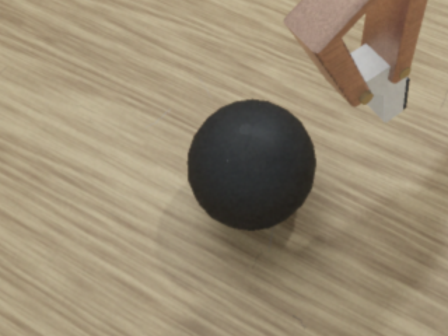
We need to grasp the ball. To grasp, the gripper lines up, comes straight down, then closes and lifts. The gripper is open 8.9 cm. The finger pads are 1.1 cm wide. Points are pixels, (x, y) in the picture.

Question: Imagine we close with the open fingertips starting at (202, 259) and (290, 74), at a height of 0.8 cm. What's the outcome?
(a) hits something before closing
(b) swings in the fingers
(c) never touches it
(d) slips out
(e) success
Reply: e
